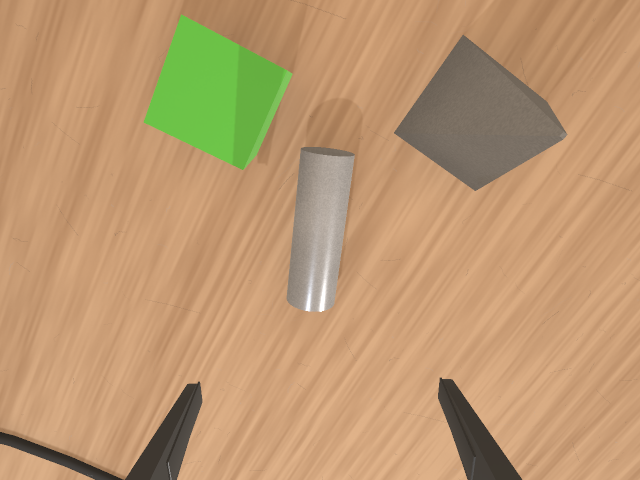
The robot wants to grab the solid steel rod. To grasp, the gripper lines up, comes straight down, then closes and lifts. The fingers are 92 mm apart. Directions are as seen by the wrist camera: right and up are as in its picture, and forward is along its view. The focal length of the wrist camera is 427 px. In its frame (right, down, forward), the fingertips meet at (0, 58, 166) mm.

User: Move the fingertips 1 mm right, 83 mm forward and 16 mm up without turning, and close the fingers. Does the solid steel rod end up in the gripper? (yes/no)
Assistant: no
